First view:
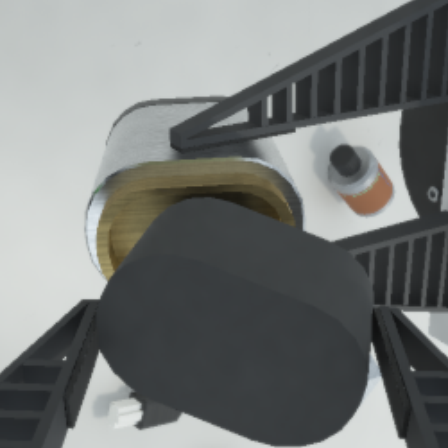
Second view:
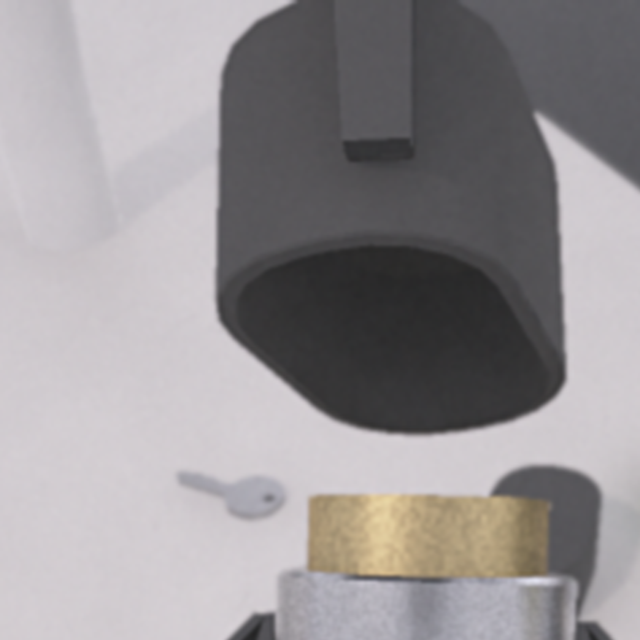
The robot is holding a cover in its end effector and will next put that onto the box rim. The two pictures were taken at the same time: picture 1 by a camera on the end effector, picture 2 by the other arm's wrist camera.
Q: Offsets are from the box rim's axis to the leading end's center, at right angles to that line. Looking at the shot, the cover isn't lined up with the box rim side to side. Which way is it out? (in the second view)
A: Left
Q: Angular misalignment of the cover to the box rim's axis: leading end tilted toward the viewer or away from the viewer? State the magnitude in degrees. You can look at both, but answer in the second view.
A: Toward, 16°
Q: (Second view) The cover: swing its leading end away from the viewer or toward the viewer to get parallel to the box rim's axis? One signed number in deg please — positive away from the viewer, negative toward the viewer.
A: 16
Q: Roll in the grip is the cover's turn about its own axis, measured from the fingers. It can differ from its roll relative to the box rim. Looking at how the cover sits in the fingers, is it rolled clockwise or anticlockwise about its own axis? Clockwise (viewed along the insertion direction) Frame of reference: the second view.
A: Clockwise
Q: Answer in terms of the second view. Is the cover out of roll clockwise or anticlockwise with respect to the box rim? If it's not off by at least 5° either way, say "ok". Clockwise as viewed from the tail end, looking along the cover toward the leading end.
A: Clockwise
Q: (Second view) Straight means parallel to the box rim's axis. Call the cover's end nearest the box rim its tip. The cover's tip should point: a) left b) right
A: a
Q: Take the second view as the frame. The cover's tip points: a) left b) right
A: b
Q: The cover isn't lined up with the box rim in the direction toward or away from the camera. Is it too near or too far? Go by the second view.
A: Too near
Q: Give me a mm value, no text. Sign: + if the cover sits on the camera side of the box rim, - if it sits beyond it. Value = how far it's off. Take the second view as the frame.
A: 11
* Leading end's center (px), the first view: (254, 286)
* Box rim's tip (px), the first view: (196, 245)
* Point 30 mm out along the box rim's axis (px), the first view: (201, 307)
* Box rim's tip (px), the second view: (427, 503)
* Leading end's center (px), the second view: (403, 354)
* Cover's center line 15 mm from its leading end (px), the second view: (401, 232)
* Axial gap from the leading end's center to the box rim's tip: 16 mm
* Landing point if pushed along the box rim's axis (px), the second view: (399, 498)
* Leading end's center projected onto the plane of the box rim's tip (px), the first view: (246, 255)
